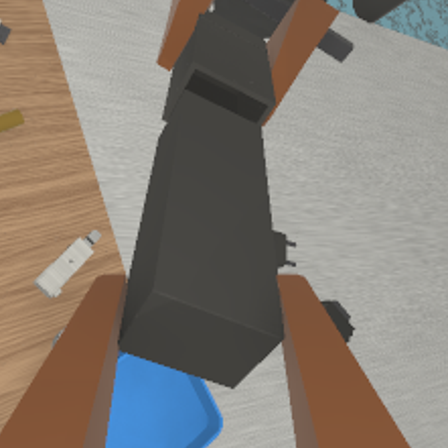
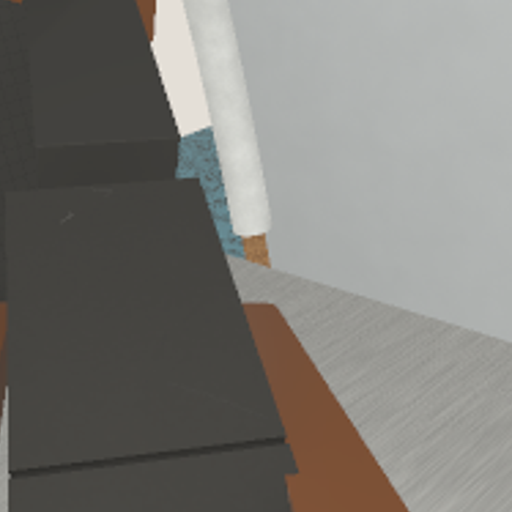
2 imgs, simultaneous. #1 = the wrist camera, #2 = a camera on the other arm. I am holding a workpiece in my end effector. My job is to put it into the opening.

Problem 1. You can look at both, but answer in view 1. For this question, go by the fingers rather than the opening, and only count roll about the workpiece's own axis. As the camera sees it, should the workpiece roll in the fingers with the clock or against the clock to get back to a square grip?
against the clock
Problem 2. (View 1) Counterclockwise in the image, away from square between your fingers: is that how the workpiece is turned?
No
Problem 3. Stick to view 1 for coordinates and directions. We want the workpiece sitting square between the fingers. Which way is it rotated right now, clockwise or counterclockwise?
Right now it's rotated clockwise, by 27°.
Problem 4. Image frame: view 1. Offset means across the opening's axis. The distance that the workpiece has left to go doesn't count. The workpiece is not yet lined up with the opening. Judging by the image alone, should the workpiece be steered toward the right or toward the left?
Toward the right
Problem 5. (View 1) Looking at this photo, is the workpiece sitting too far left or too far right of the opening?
It's sitting too far left.
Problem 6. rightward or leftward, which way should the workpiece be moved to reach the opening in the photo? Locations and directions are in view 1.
rightward
